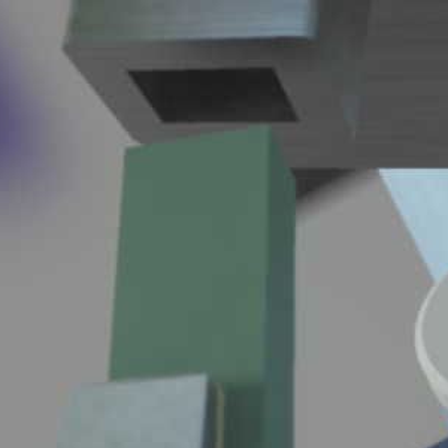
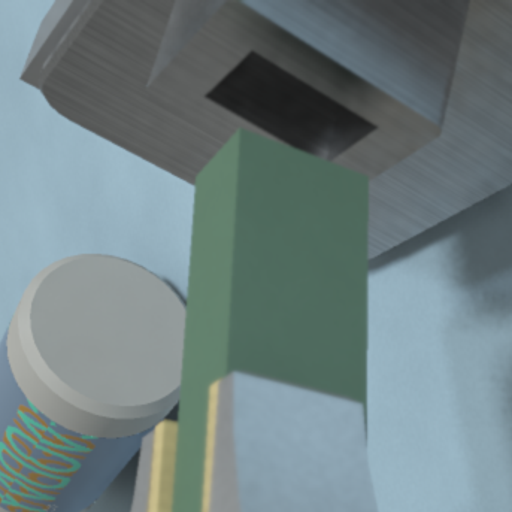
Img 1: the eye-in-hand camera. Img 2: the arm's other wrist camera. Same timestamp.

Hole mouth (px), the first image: (214, 96)
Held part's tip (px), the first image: (212, 164)
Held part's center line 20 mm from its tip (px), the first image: (205, 339)
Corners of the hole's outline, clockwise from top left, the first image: (125, 70), (273, 67), (299, 122), (162, 123)
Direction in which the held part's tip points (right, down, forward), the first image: [0.01, -0.94, 0.35]
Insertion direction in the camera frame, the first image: [0.13, -0.97, 0.20]
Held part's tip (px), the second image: (281, 176)
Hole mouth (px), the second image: (290, 111)
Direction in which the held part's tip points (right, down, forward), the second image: [0.01, -0.94, 0.35]
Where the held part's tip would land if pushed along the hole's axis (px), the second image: (298, 115)
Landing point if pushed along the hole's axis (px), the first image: (222, 96)
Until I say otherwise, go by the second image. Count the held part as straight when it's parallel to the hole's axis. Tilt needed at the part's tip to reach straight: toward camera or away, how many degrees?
Toward, 3°
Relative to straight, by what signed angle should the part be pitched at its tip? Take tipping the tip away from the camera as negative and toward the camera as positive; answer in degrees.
+3°
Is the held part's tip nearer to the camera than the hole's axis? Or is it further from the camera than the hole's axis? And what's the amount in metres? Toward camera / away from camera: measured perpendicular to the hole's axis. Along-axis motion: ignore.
Further, 0.0003 m
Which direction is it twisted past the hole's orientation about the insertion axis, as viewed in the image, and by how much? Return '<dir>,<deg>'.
counterclockwise,2
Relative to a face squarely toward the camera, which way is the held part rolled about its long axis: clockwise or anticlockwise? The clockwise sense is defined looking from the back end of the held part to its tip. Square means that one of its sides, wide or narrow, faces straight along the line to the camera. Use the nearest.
Clockwise
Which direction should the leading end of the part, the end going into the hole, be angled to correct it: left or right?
right
